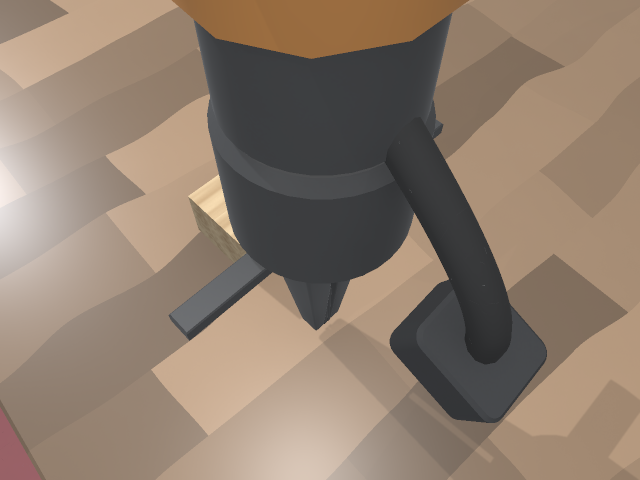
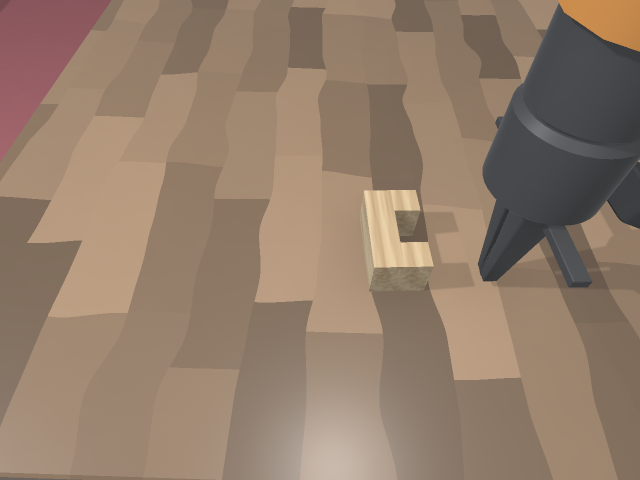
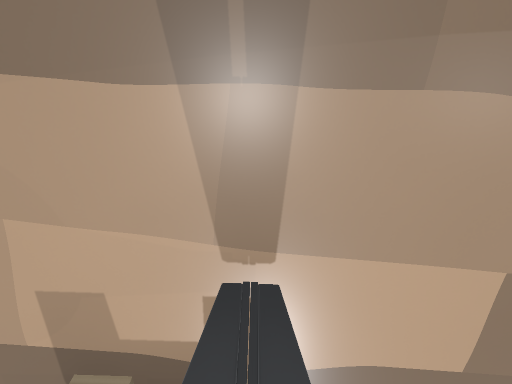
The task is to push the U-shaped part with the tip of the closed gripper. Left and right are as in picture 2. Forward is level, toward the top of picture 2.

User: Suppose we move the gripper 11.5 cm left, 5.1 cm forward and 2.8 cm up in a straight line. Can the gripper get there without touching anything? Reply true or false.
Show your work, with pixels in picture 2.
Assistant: Path of the gripper's tip: (486, 273) to (334, 195)
Height above the table: 0.8 cm to 3.5 cm
After 4.8 cm, a finger hits the U-shaped part at (427, 241).
Answer: false
